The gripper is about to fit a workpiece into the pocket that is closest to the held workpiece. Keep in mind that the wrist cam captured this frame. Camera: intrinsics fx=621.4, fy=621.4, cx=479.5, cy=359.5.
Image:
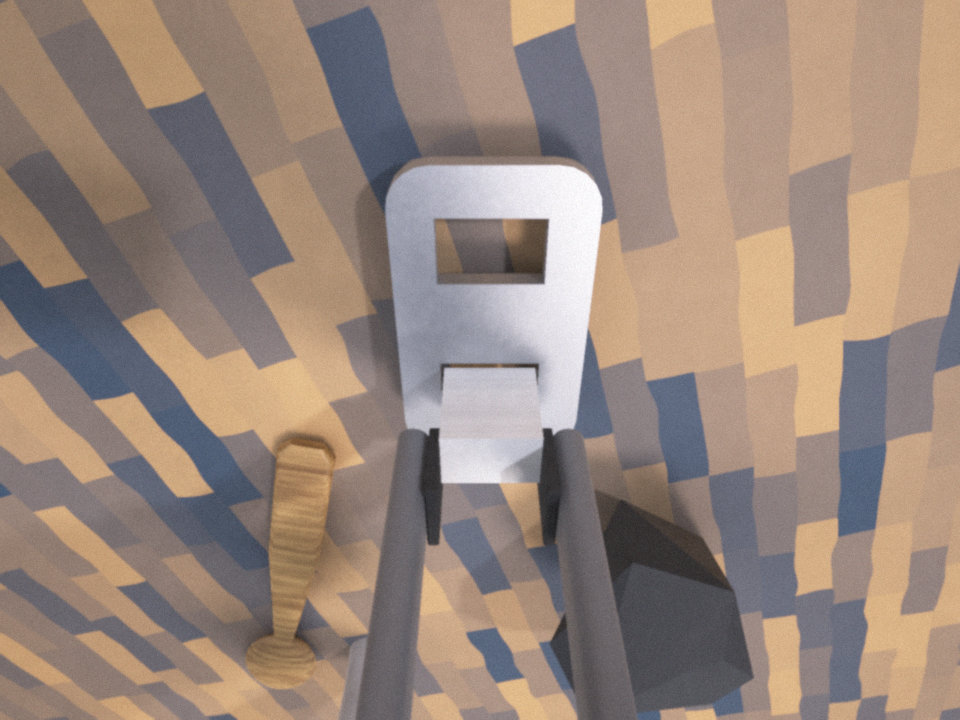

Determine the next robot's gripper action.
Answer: It's lined up and straight, so push it straight in.

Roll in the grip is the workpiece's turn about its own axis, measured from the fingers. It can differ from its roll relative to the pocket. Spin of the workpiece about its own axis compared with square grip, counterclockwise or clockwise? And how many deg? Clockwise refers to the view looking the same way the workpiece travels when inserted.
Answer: 0.0°
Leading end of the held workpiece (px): (489, 389)
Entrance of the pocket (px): (489, 388)
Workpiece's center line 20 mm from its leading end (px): (490, 447)
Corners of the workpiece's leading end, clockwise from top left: (444, 367), (535, 367), (532, 410), (446, 410)
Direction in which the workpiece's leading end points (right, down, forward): [0.00, -0.60, 0.80]
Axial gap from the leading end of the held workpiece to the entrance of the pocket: 0.0 cm
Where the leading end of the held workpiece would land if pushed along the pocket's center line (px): (489, 388)
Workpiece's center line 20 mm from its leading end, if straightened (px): (490, 447)
